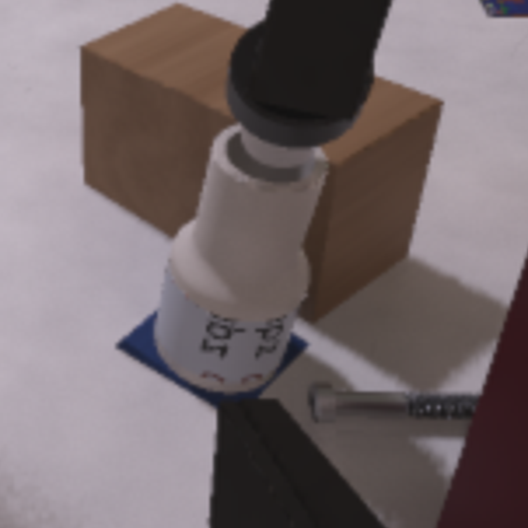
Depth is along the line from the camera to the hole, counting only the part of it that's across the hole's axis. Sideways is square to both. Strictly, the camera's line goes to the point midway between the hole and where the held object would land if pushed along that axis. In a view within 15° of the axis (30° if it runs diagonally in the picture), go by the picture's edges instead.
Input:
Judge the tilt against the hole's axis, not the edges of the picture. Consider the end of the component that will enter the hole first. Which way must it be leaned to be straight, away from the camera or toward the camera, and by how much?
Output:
Toward the camera, 24°
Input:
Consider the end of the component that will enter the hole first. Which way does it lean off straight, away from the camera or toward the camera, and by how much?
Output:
Away from the camera, 24°
